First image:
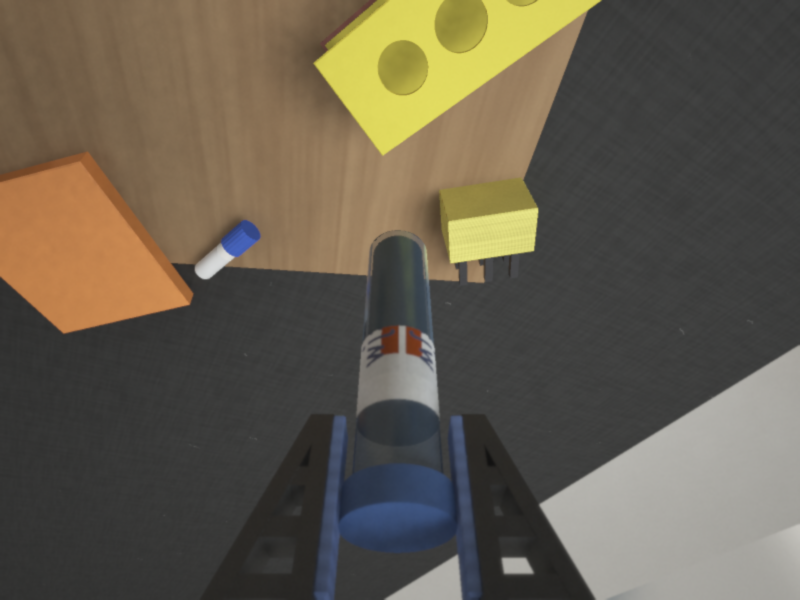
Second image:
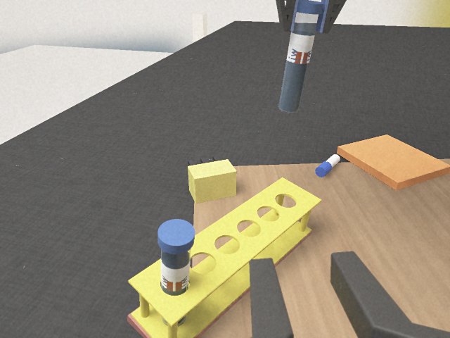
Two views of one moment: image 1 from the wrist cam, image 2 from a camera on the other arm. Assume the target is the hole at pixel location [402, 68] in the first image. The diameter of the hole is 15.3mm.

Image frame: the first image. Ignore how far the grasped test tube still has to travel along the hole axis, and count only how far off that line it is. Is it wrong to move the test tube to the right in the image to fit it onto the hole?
No
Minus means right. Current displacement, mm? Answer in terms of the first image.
3 mm
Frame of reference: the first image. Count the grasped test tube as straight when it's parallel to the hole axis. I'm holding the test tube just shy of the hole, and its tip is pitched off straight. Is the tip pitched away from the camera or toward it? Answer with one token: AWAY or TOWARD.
TOWARD
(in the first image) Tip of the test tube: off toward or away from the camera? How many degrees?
Toward, 4.3°
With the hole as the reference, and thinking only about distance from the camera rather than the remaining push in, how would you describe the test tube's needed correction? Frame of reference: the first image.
Closer to the camera
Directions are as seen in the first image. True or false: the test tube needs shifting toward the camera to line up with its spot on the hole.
True
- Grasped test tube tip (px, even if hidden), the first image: (397, 252)
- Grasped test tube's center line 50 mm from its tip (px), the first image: (397, 424)
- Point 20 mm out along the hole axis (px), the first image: (403, 85)
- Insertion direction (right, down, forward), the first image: [0.00, -0.61, 0.79]
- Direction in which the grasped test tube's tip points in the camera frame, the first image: [0.00, -0.67, 0.74]
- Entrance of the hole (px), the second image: (285, 200)
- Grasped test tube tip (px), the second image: (288, 109)
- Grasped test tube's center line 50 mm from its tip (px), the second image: (303, 33)
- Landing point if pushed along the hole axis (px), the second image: (274, 174)
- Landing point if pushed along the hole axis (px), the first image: (397, 167)
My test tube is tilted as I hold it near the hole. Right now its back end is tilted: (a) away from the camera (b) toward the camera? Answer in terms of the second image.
a
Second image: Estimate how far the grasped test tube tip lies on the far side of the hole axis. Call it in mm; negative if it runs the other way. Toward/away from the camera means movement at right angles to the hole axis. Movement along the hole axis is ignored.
28
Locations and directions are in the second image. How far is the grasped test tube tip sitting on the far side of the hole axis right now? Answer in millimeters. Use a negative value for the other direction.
28
